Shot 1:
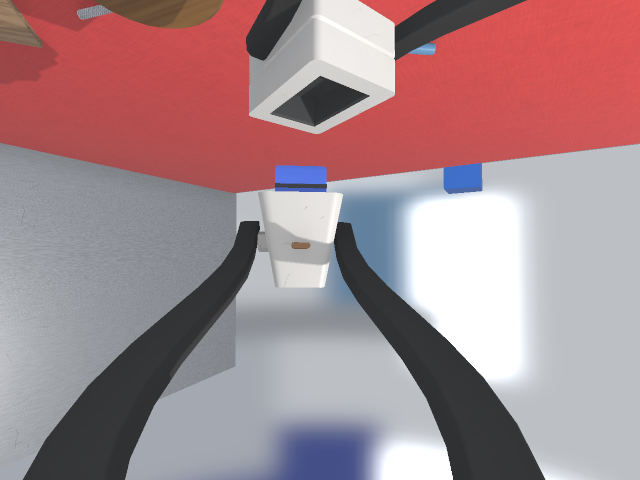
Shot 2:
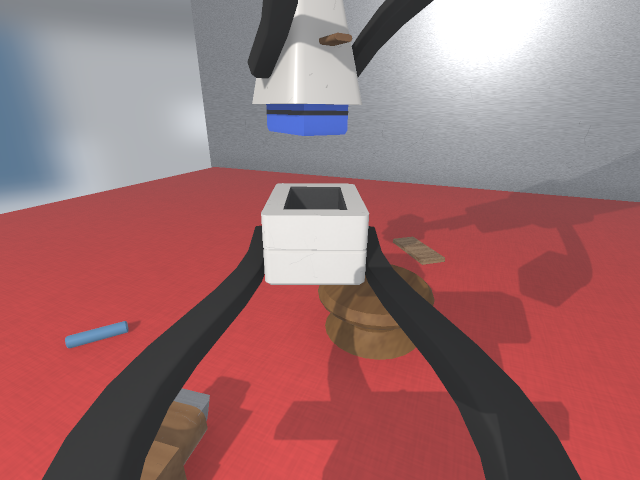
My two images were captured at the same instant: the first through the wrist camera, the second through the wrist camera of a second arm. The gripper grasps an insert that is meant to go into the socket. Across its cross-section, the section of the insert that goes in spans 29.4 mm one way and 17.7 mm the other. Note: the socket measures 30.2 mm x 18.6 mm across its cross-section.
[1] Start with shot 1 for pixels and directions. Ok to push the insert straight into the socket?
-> Not yet. Roll the insert 32° clockwise, as seen from its rear end. Shift the insert 5.8 mm right and 15.9 mm to the near side. Then guide it straight in.
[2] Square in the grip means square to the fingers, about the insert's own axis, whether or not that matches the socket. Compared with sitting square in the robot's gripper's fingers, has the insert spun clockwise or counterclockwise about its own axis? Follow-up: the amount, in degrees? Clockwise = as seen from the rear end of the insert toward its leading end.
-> 0°
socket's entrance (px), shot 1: (316, 105)
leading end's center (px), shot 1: (300, 175)
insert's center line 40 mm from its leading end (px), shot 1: (299, 278)
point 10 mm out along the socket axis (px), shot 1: (316, 134)
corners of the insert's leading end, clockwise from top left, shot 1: (276, 165), (325, 166), (319, 183), (280, 182)
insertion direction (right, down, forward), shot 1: [0.00, -1.00, 0.04]
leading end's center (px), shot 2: (305, 132)
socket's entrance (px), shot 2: (315, 196)
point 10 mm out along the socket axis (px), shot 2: (315, 168)
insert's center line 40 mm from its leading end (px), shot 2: (304, 6)
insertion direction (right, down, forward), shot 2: [-0.01, 0.93, 0.38]
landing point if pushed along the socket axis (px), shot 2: (305, 186)
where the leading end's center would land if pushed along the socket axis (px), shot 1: (300, 123)
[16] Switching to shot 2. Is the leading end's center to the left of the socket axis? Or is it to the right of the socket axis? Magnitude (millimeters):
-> left, 3.8 mm
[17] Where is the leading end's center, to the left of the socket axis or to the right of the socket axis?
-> left
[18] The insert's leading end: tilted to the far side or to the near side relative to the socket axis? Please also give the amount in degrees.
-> 0°
